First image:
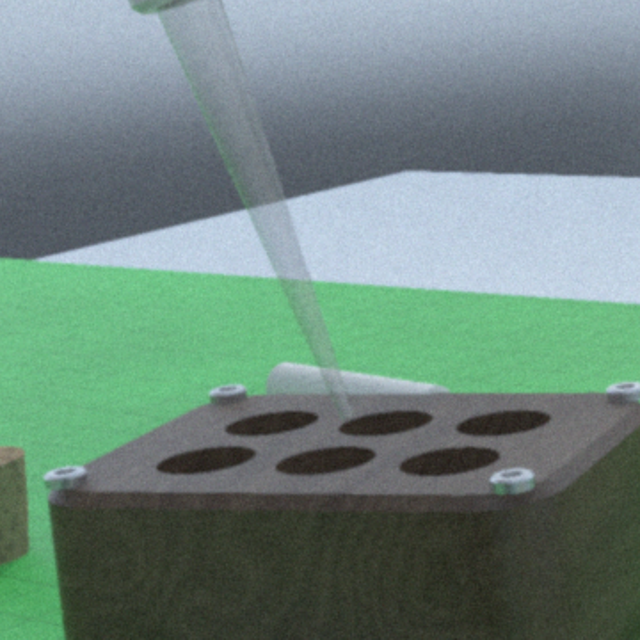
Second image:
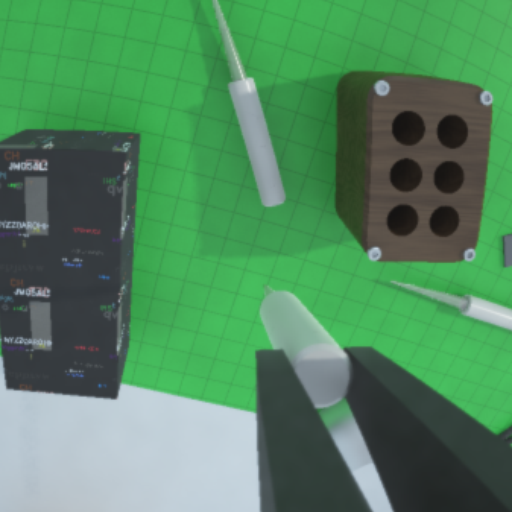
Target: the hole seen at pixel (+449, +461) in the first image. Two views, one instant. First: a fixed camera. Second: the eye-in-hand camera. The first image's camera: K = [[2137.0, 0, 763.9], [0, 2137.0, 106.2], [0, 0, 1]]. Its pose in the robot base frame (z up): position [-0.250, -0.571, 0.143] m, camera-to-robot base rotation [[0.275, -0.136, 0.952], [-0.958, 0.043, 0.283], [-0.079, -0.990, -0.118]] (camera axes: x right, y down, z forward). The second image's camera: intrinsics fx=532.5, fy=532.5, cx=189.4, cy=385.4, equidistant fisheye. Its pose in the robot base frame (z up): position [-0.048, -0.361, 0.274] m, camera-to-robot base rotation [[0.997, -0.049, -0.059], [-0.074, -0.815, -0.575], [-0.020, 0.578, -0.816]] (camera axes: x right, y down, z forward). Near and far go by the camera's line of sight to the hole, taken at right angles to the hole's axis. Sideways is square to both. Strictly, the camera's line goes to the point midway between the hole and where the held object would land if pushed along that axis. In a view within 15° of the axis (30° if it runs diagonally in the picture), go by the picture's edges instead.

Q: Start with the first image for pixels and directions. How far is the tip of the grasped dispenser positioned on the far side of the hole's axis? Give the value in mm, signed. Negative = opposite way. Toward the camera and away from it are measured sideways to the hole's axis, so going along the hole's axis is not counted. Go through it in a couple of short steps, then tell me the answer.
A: The first image: leading end at [348, 418], hole at [449, 461]
The second image: leading end at [264, 286], hole at [402, 220]
Let g be the gap along the axis, d the offset away from the first image's camera, and s the offset to the right in the first image
s ≈ -12.6 mm
In the first image it looks 6.5 mm out along the axis: 0.96 g + 0.26 d + 0.01 s = 6.5
In the second image it looks 56.2 mm across the axis (down is positive): -0.92 d + 0.39 s = 56.2
Solving: g = 24.9 mm, d = -66.4 mm
So: -66.4
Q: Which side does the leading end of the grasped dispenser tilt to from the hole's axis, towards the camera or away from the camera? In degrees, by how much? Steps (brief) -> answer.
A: If it were straight, the grasped dispenser would be seen about 76° from end-on
It's seen about 84° from end-on
Its back end leans 84 - 76 = 8° away from the camera, so its leading end points towards the camera
So: 8° towards
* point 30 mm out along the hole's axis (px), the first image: [430, 265]
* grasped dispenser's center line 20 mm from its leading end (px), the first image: [287, 259]
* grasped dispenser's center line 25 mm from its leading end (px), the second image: [271, 296]
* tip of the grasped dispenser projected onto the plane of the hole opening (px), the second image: [258, 262]
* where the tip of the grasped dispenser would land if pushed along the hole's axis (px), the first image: [369, 621]
